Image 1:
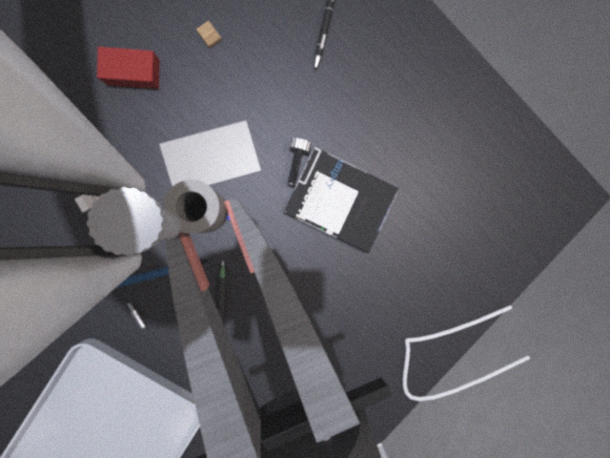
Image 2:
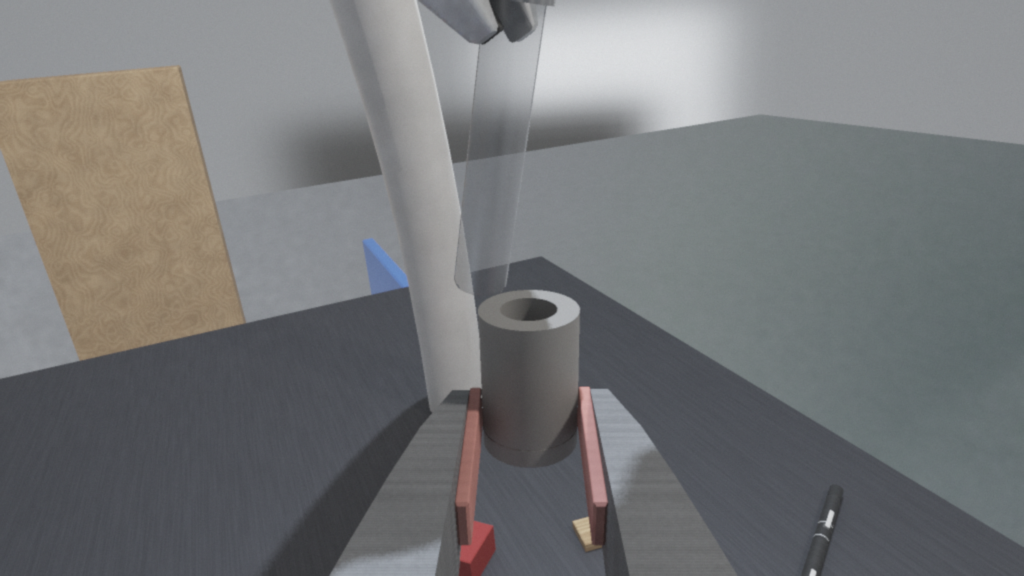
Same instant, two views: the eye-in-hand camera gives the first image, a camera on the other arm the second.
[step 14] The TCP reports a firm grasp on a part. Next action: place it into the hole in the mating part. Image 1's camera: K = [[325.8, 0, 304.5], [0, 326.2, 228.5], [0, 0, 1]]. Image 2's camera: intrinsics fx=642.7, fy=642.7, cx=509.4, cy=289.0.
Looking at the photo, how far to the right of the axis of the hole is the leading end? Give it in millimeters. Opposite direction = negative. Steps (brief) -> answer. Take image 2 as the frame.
Leading end at (479, 285), hole at (528, 309)
Gap along the axis ≈ 7.1 mm
Pushed straight in, it lands at (481, 319)
Its miss has a component of 48.0 px left
Scale that way ≈ 4.99 px/mm
Offset = 48.0 / 4.99 = 9.6 mm
Final answer: -9.6

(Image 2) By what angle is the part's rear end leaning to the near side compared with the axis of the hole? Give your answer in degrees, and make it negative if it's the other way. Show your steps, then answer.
If it were straight, the part would be seen about 69° from end-on
It's seen about 65° from end-on
Its rear end leans 69 - 65 = 4° to the near side, so its leading end points to the far side
Final answer: 4

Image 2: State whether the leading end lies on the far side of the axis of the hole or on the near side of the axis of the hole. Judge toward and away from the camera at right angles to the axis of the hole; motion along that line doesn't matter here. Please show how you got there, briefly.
Image 2: leading end at (479, 285), hole at (528, 309)
Image 1: leading end at (166, 226), hole at (191, 206)
Let g be the gap along the axis, d the offset away from image 2's camera, and s the offset to the right in image 2
s ≈ -9.6 mm
In image 2 it looks 4.6 mm out along the axis: 0.92 g + 0.4 d + 0.02 s = 4.6
In image 1 it looks 9.5 mm across the axis (down is positive): -0.77 d - 0.64 s = 9.5
Solving: g = 7.1 mm, d = -4.4 mm
Final answer: Near side

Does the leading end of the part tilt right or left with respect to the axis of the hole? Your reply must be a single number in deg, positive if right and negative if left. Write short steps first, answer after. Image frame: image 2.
Leading end at (479, 285)
30 mm back along its center line: (499, 129)
If it were straight, that would be at (472, 126)
The difference has a component of 26.4 px right
At about 5.73 px/mm, that's 26.4 / 5.73 = 4.6 mm
Its rear end leans asin(4.6 / 30) = 9° that way, so its leading end points left
Final answer: -9
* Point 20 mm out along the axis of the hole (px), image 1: (177, 202)
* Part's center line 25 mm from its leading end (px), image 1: (154, 225)
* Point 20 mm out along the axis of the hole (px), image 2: (527, 213)
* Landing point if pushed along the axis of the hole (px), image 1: (171, 226)
